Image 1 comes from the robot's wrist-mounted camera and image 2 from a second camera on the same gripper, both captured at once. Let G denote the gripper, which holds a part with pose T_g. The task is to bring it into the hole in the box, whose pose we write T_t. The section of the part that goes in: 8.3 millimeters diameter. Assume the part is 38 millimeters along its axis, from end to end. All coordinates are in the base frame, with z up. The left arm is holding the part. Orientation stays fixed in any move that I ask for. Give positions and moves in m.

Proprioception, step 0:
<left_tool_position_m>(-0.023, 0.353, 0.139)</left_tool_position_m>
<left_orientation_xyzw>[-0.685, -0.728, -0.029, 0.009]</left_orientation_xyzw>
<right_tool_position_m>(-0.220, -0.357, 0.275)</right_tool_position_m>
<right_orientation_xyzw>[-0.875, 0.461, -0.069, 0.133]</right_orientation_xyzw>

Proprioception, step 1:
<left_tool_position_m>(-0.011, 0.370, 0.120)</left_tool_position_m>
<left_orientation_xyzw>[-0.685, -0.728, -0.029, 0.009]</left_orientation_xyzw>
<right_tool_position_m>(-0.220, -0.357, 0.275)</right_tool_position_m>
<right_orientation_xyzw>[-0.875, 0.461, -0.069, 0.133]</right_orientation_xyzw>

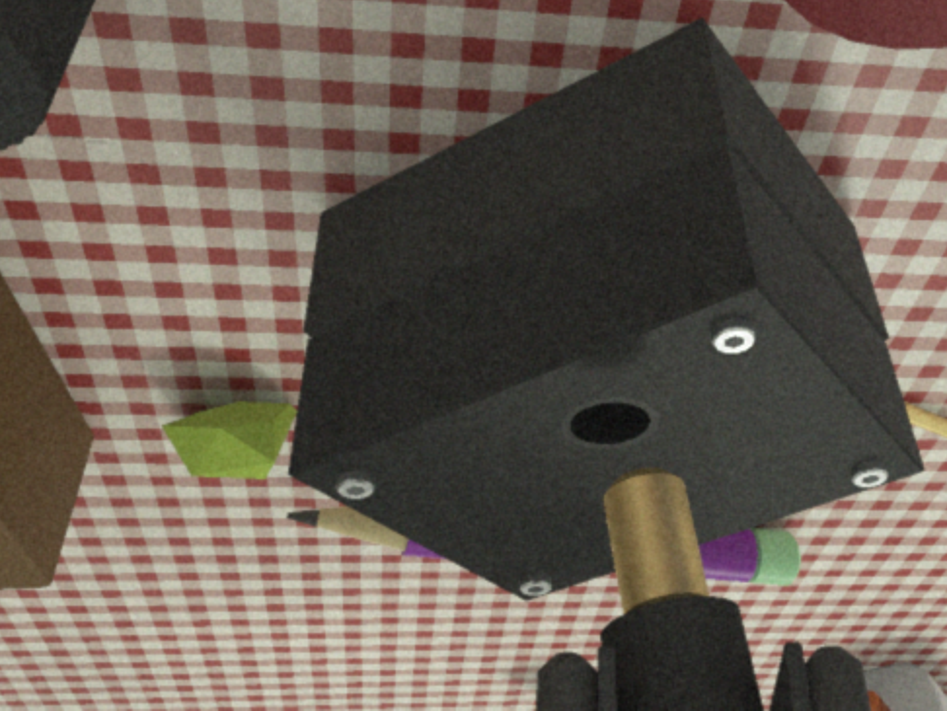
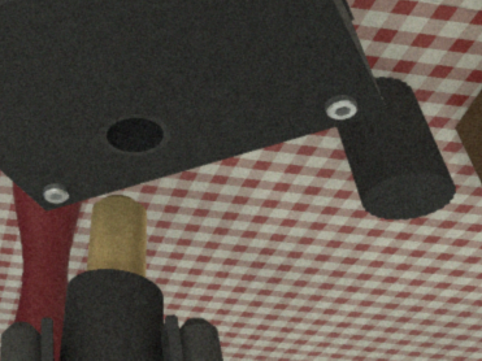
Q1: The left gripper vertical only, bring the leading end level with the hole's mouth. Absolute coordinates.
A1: (-0.011, 0.370, 0.111)
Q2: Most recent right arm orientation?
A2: [-0.875, 0.461, -0.069, 0.133]
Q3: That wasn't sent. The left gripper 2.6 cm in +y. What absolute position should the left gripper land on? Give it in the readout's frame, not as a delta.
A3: (-0.011, 0.396, 0.120)
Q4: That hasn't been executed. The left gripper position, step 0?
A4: (-0.023, 0.353, 0.139)
